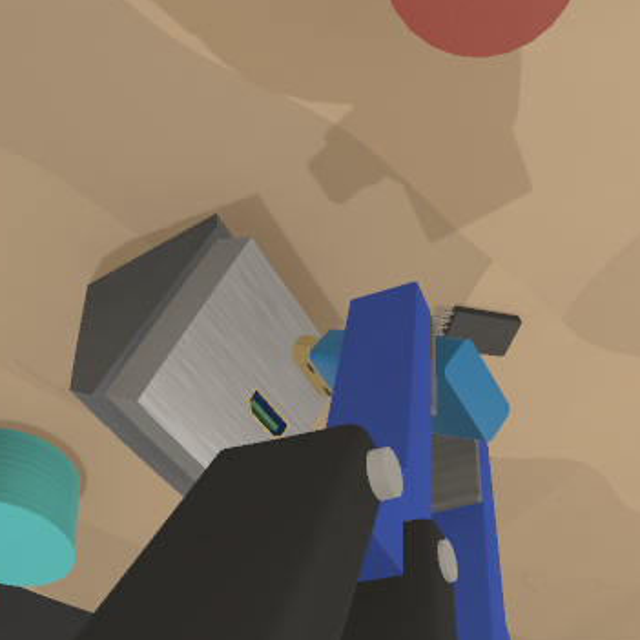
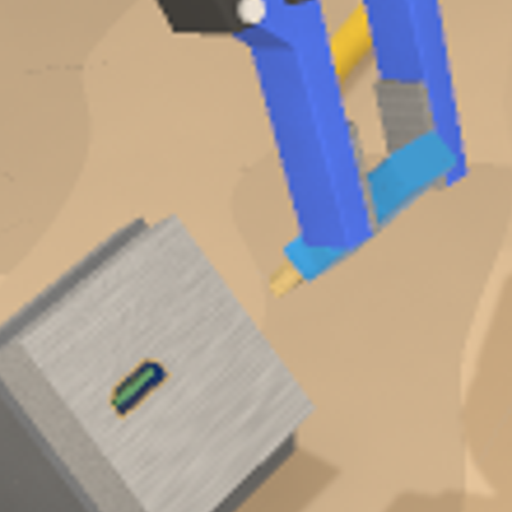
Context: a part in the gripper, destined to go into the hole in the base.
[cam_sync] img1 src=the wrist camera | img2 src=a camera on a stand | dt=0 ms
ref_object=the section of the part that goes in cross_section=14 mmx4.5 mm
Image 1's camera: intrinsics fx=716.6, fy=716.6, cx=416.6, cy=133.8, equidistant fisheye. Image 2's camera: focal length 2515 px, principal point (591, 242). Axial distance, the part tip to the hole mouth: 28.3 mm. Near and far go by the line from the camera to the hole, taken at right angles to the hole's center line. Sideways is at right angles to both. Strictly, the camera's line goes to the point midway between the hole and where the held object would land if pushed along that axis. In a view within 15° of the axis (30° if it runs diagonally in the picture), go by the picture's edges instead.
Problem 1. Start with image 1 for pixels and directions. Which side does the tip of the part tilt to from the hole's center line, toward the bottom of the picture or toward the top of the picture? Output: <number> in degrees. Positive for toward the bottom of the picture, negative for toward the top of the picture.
-3

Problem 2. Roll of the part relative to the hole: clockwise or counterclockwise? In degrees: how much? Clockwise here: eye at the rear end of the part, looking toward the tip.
7 degrees clockwise

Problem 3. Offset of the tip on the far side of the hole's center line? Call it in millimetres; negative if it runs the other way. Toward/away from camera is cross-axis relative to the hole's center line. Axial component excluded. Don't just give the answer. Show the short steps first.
Image 1: tip at (312, 369), hole at (267, 416)
Image 2: tip at (290, 276), hole at (137, 385)
Let g be the gap along the axis, d the offset away from image 1's camera, and s the offset downward in image 1
s ≈ -11.1 mm
In image 1 it looks 7.4 mm out along the axis: 0.73 g + 0.68 d + 0.03 s = 7.4
In image 2 it looks 34.4 mm out along the axis: 0.62 g - 0.55 d - 0.56 s = 34.4
Solving: g = 28.5 mm, d = -19.2 mm
Answer: -19.2

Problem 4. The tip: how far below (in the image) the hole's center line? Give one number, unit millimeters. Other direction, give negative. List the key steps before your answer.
Tip at (312, 369), hole at (267, 416)
Gap along the axis ≈ 28.3 mm
Pushed straight in, it lands at (212, 359)
Its miss has a component of 48.1 px toward the top of the picture
Scale that way ≈ 4.34 px/mm
Offset = 48.1 / 4.34 = 11.1 mm
Answer: -11.1

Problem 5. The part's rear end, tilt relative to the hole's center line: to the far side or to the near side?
Near side

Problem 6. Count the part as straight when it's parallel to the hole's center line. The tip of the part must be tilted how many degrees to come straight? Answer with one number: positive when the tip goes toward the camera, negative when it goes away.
+13°

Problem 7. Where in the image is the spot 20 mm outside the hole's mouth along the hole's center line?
(334, 425)

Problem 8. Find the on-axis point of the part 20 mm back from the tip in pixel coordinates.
(383, 380)

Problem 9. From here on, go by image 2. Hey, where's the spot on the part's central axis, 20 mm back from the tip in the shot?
(353, 221)

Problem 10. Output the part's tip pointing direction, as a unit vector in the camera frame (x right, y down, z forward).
[-0.65, 0.51, 0.56]

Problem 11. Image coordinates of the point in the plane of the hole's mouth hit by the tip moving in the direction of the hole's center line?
(203, 320)

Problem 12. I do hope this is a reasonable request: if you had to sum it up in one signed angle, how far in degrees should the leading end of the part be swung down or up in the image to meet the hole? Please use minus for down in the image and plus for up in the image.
+11°

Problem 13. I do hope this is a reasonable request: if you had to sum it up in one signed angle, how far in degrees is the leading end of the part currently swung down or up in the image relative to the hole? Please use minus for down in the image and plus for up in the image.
-11°
